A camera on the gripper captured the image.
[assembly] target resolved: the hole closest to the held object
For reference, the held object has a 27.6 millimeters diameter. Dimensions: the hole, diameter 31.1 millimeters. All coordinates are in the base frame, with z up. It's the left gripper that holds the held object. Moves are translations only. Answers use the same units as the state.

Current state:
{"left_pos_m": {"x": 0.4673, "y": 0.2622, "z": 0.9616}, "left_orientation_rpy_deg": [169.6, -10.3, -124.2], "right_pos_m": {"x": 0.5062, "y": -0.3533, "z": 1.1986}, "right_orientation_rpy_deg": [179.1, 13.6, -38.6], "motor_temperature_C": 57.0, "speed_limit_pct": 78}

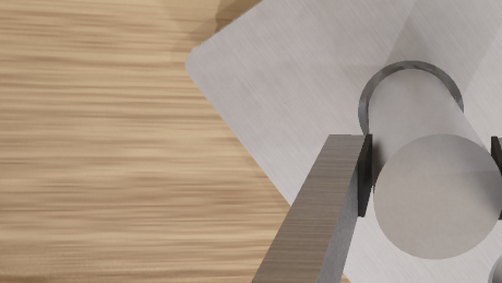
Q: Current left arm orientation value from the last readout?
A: [169.6, -10.3, -124.2]
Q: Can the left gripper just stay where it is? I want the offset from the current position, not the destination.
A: {"x": 0.0000, "y": 0.0000, "z": 0.0000}
